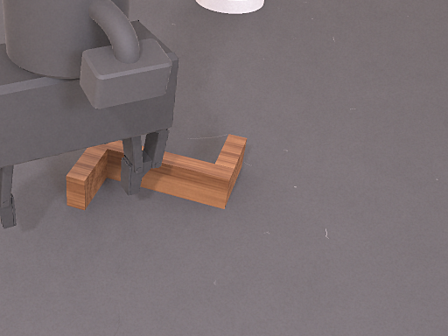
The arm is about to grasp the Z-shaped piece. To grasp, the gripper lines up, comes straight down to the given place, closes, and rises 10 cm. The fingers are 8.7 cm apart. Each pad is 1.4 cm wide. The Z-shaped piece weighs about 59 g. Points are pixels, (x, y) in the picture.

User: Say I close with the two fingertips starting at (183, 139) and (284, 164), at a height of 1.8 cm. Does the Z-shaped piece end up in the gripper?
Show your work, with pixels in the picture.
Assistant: Way in: clear.
The fingers overlap it by 1.2 cm from their tips.
Width at the pads: 1.5 cm
Once gripped, the pads press on it head-on.
Weight: about 59 g
Center of mass: (159, 170), 7.1 cm horizontally from the middle of where it's gripped
The pads can hold that.
Answer: Yes
